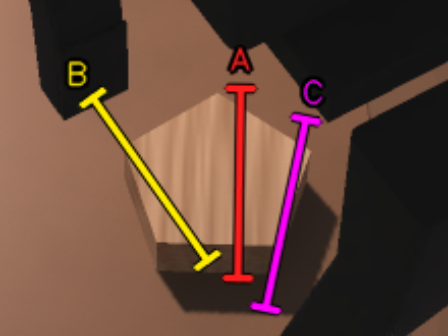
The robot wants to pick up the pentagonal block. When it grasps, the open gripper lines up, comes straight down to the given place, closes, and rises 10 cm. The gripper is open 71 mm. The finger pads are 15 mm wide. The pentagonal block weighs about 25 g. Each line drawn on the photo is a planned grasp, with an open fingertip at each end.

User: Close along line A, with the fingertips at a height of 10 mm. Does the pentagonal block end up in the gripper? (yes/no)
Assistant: yes
